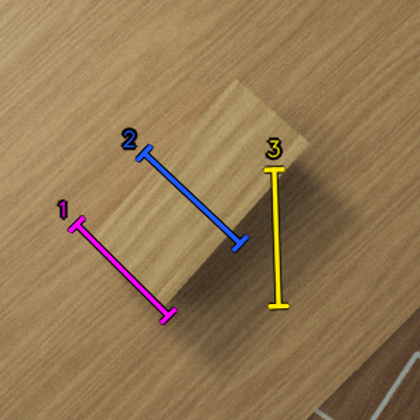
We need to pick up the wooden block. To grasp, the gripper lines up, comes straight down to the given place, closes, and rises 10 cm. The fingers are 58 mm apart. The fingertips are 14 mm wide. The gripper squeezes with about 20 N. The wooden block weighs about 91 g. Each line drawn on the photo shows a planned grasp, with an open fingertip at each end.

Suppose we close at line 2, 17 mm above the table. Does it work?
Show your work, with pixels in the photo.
Open fingertips: (144, 153) and (240, 243)
Way in: clear.
The fingers overlap it by 25 mm from their tips.
Width at the pads: 40 mm
Once gripped, the pads press on it head-on.
Weight: about 91 g
Center of mass: (197, 196), 2 mm horizontally from the middle of where it's gripped
The pads can hold that.
Answer: Yes.
